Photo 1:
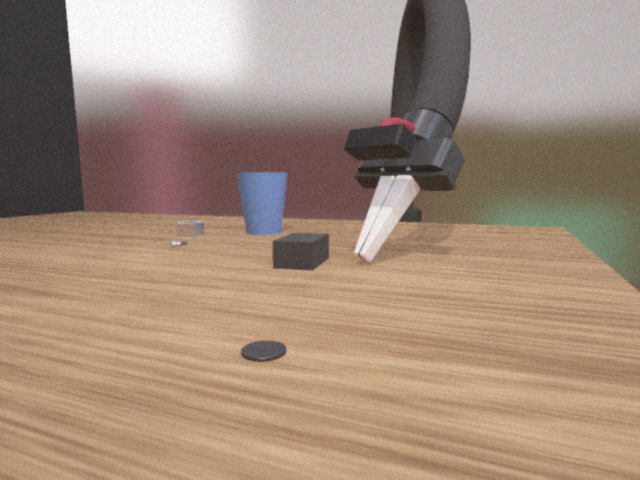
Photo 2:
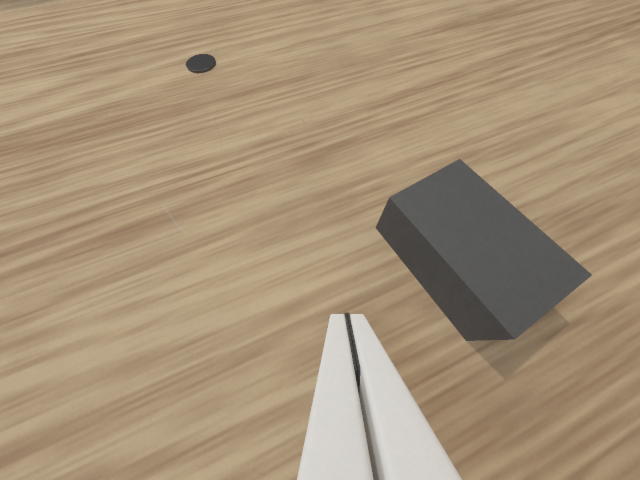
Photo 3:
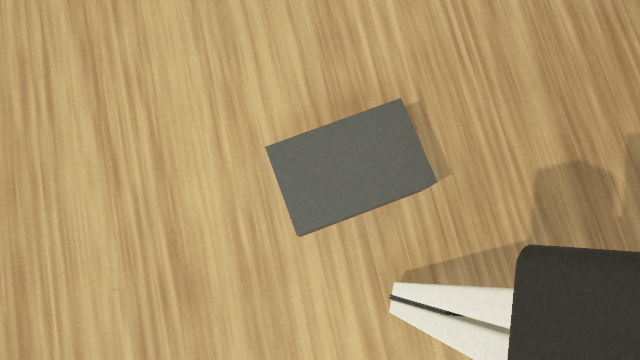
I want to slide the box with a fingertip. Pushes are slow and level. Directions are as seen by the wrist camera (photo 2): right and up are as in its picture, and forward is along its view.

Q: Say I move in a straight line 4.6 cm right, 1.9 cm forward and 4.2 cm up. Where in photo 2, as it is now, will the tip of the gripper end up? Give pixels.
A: (436, 228)

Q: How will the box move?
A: It slides, and turns clockwise by about 25° (seen from above).

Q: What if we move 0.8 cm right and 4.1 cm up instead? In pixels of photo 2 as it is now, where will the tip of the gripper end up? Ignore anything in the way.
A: (365, 226)

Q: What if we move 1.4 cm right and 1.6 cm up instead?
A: (380, 287)
